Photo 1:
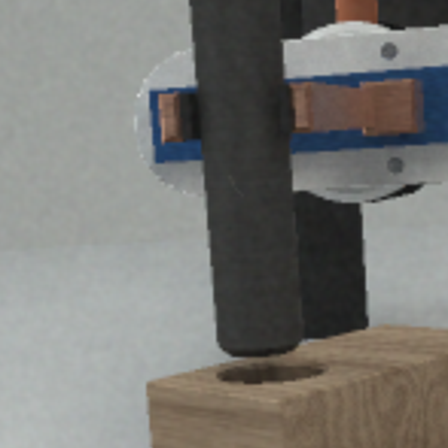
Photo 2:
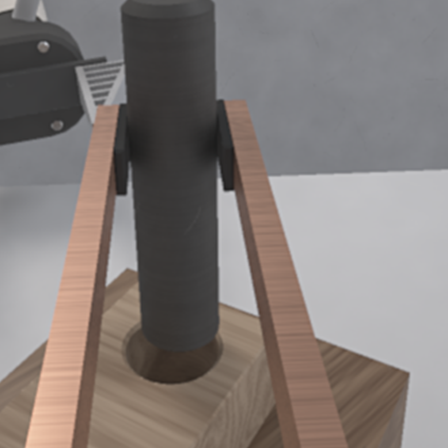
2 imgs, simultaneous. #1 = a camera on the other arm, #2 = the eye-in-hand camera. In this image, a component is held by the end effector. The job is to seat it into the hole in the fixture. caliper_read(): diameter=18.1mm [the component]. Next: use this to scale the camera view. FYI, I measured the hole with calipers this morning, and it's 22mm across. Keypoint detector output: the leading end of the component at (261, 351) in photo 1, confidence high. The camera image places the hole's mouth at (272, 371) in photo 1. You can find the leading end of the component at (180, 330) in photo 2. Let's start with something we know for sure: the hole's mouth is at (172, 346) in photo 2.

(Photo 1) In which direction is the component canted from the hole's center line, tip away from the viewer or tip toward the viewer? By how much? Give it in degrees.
0°

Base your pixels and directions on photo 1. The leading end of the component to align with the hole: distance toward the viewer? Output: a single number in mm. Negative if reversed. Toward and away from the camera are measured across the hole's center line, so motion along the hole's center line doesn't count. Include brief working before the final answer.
Photo 1: tip at (261, 351), hole at (272, 371)
Photo 2: tip at (180, 330), hole at (172, 346)
Let g be the gap along the axis, d the offset away from photo 1's camera, and s the offset to the right in photo 1
s ≈ -2.0 mm
In photo 1 it looks 4.5 mm out along the axis: 0.98 g + 0.19 d = 4.5
In photo 2 it looks 3.3 mm out along the axis: 0.75 g - 0.65 d - 0.14 s = 3.3
Solving: g = 4.5 mm, d = 0.5 mm
=> 0.5

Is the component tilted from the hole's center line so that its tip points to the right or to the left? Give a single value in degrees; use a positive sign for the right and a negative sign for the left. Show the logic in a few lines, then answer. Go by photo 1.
Tip at (261, 351)
50 mm back along its center line: (243, 111)
If it were straight, that would be at (243, 111)
The difference has a component of 0.0 px to the right
At about 4.92 px/mm, that's 0.0 / 4.92 = 0.0 mm
Its tail end leans asin(0.0 / 50) = 0° that way
=> 0

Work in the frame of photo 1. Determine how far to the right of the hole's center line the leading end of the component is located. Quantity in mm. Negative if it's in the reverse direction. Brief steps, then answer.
Tip at (261, 351), hole at (272, 371)
Gap along the axis ≈ 4.5 mm
Pushed straight in, it lands at (263, 372)
Its miss has a component of 9.6 px to the left
Scale that way ≈ 4.78 px/mm
Offset = 9.6 / 4.78 = 2.0 mm
=> -2.0
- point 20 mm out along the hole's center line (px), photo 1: (265, 277)
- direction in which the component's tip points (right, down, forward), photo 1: [0.07, 0.99, 0.14]
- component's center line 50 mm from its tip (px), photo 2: (172, 135)
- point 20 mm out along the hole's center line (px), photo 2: (169, 275)
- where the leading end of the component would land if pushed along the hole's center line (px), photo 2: (181, 346)
